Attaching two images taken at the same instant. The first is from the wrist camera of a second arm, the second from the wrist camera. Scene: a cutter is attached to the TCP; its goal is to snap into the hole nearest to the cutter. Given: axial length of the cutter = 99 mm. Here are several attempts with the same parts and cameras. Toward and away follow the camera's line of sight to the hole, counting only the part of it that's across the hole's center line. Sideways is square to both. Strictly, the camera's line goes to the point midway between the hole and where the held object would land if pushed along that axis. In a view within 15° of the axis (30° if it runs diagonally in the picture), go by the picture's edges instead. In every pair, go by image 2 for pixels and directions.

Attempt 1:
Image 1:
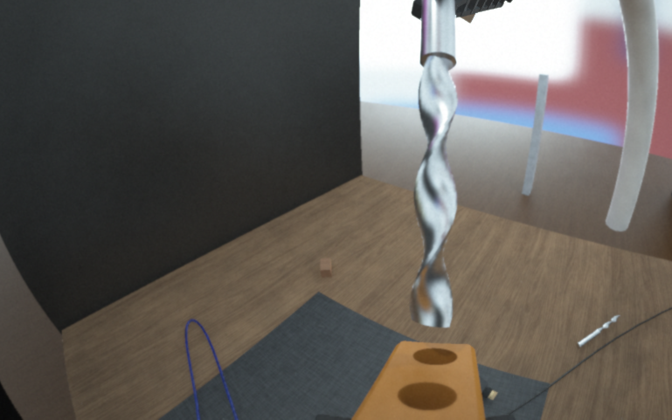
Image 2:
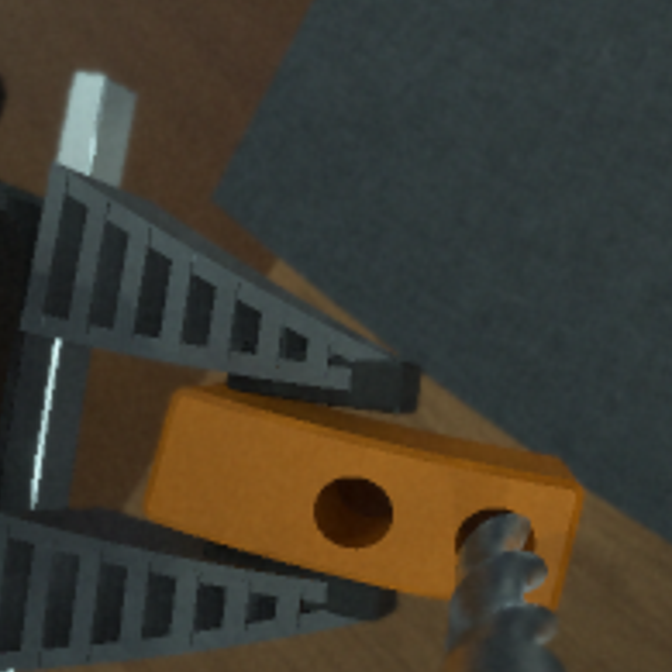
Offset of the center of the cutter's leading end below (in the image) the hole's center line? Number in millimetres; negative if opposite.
-1
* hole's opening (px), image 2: [495, 543]
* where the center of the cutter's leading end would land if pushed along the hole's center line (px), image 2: [499, 533]
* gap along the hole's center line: 7 mm

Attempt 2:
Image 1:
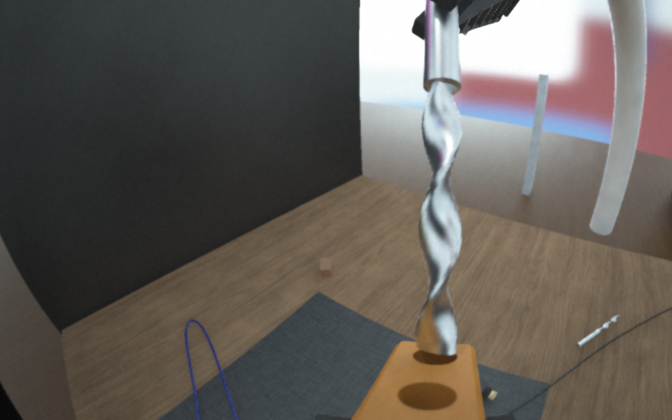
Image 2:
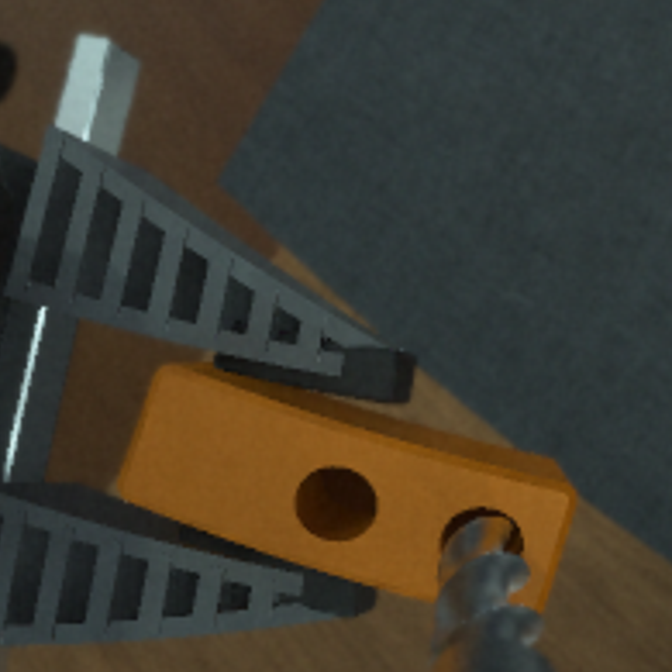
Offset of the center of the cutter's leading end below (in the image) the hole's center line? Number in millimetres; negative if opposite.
0
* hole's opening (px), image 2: [481, 545]
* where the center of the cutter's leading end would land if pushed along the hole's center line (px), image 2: [481, 545]
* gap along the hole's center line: 1 mm

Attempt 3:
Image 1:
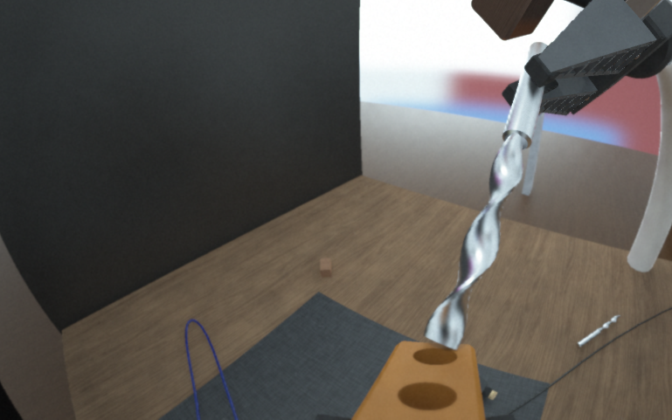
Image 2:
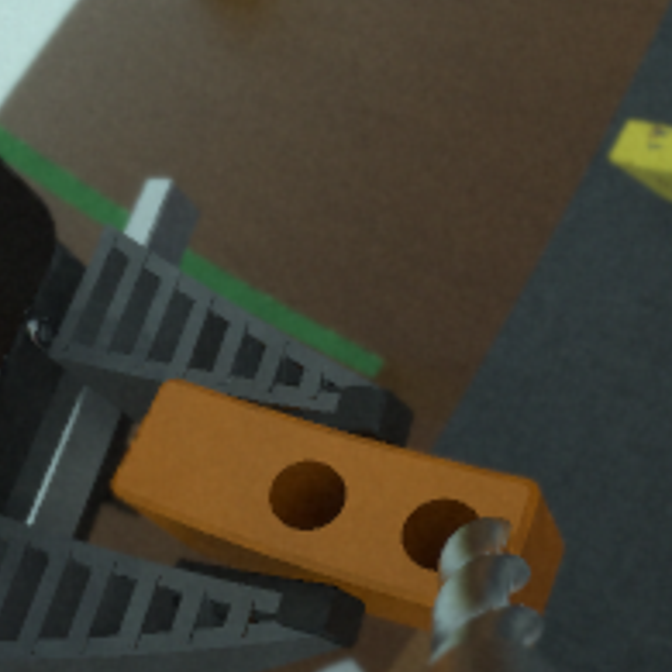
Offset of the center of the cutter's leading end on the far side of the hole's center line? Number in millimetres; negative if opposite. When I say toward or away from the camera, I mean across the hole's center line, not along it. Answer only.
-4
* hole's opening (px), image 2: [442, 534]
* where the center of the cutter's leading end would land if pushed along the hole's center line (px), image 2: [483, 550]
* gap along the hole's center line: 1 mm
